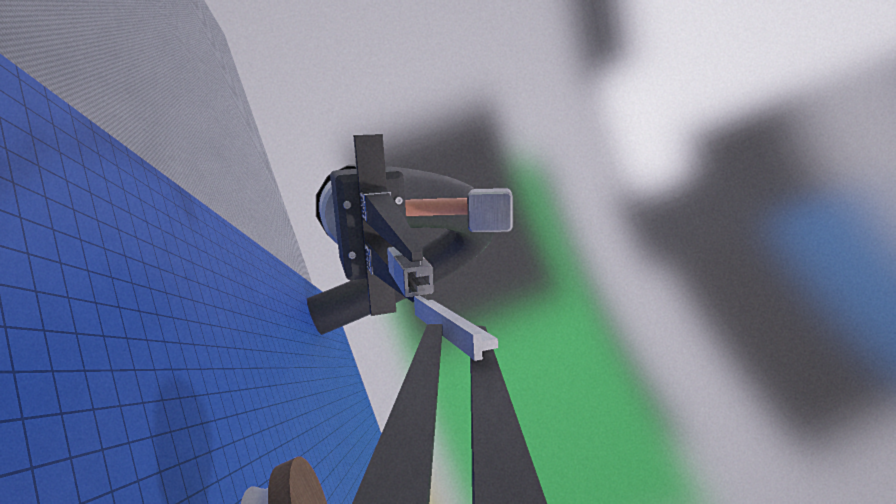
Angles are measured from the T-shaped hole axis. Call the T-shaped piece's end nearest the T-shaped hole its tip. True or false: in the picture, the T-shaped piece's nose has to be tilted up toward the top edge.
True

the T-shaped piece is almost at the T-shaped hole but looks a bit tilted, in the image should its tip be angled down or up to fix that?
its tip should be angled up.

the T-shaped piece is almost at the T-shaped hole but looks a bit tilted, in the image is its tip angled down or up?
its tip is angled down.

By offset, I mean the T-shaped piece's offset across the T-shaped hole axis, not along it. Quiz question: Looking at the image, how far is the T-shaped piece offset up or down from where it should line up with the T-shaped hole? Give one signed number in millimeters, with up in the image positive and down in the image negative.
-10.2 mm

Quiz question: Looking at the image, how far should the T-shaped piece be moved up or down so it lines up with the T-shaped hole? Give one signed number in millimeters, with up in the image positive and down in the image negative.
+10.2 mm

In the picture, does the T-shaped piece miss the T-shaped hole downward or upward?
It misses downward in the picture.

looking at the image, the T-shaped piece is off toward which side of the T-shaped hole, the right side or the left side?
the right side

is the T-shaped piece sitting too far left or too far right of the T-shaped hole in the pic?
too far right

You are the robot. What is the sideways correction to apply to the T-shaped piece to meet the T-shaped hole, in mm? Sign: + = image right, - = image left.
-1.8 mm

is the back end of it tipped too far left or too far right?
right

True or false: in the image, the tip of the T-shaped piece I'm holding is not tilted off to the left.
False
